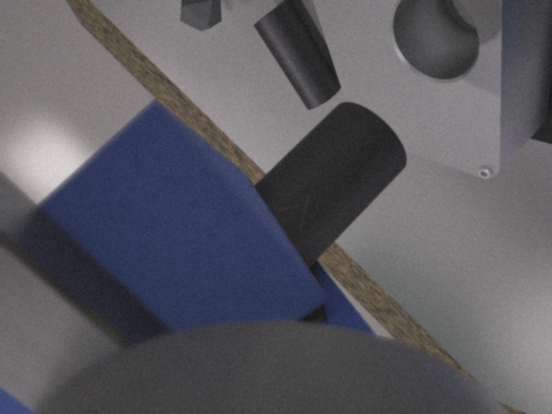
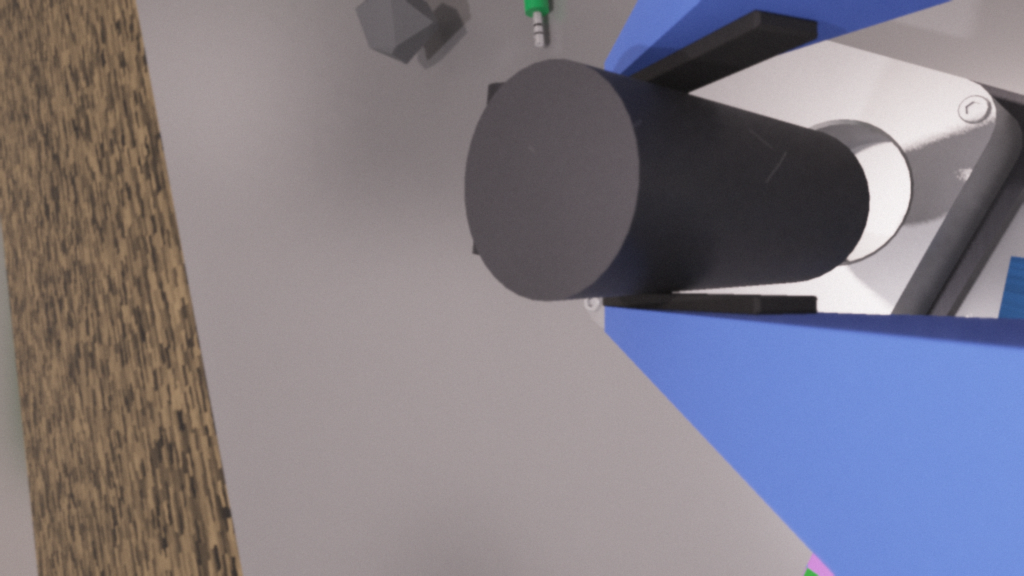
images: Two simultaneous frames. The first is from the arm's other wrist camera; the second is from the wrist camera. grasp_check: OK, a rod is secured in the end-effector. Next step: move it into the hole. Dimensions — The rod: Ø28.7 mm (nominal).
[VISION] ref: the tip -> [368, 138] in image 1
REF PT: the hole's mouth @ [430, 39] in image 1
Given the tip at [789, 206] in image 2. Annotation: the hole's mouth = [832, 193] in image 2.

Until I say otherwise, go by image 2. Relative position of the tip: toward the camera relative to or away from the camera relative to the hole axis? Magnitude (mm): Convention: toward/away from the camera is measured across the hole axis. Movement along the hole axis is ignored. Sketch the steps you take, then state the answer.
Image 2: tip at [789, 206], hole at [832, 193]
Image 1: tip at [368, 138], hole at [430, 39]
Let g be the gap along the axis, d the offset away from image 2's camera, and s the offset downward in image 2
s ≈ 4.6 mm
In image 2 it looks 6.3 mm out along the axis: 0.36 g + 0.93 d - 0.03 s = 6.3
In image 1 it looks 29.8 mm out along the axis: 0.74 g + 0.58 d + 0.35 s = 29.8
Solving: g = 46.9 mm, d = -11.2 mm
So: 11.2 mm toward
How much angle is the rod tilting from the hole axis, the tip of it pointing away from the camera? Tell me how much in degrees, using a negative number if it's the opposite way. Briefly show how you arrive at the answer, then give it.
If it were straight, the rod would be seen about 23° from end-on
It's seen about 25° from end-on
Its tail end leans 25 - 23 = 2° away from the camera, so its tip points toward the camera
So: -2
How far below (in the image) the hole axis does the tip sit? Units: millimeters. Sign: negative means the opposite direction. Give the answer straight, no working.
4.6
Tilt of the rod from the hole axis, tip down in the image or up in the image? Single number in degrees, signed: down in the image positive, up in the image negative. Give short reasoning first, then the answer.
Tip at [789, 206]
50 mm back along its center line: [627, 190]
If it were straight, that would be at [637, 176]
The difference has a component of 15.8 px down in the image
At about 7.45 px/mm, that's 15.8 / 7.45 = 2.1 mm
Its tail end leans asin(2.1 / 50) = 2° that way, so its tip points up in the image
So: -2
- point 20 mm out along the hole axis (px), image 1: [393, 73]
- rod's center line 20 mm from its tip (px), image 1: [324, 182]
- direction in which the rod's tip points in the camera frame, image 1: [0.70, -0.70, 0.15]
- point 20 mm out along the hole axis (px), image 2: [799, 185]
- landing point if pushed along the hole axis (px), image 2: [872, 222]
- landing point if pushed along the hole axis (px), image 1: [461, 49]
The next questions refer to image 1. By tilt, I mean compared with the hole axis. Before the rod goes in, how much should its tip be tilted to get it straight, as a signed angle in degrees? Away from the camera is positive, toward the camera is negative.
+2°
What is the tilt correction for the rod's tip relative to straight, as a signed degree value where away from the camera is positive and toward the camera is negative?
+2°
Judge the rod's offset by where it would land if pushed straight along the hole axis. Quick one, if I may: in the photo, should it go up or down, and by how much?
Up, 9.9 mm
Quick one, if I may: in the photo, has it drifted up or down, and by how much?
Down, 9.9 mm
